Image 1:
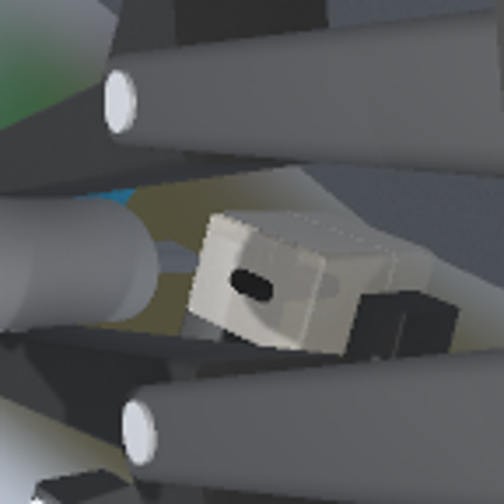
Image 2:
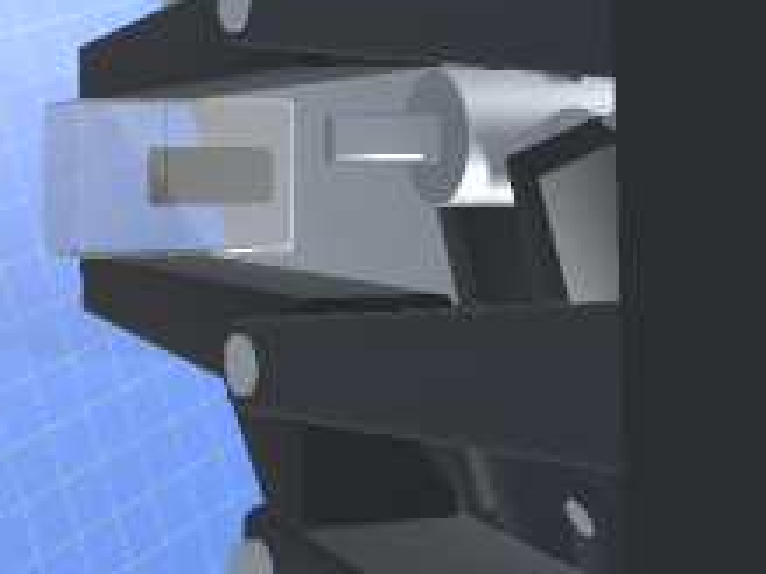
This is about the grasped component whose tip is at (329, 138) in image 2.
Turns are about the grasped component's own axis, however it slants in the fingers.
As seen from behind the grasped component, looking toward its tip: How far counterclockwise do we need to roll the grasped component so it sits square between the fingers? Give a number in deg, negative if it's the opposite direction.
23
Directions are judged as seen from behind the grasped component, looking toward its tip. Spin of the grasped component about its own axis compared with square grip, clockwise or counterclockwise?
clockwise
